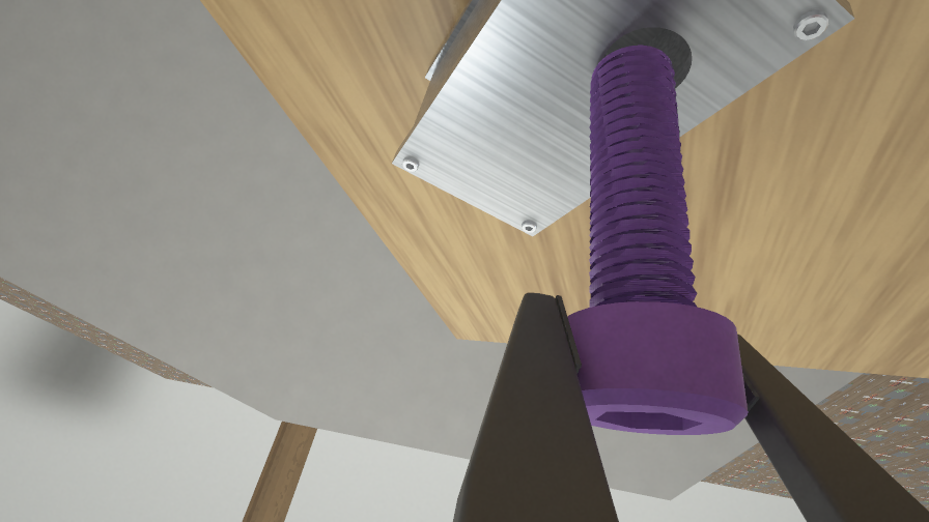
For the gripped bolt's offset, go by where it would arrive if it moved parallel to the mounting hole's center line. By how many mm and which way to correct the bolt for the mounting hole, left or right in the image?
3.2 mm right

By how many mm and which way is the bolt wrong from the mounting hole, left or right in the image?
3.2 mm left

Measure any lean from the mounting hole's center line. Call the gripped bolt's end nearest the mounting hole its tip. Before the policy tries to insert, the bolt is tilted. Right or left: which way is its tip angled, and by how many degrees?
Left, 4 degrees

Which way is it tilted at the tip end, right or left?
left

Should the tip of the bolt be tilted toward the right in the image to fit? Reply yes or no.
yes

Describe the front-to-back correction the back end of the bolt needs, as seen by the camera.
Leaning toward the camera

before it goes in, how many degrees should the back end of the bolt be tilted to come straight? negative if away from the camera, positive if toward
+5°

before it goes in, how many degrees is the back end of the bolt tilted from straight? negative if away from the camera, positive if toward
-5°

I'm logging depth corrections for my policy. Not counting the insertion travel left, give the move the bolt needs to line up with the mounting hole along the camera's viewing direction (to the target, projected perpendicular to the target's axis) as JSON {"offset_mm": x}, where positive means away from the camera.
{"offset_mm": -1.5}

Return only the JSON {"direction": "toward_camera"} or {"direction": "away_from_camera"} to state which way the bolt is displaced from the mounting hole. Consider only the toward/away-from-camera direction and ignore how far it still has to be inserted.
{"direction": "away_from_camera"}

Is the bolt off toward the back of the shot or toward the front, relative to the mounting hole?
Toward the back
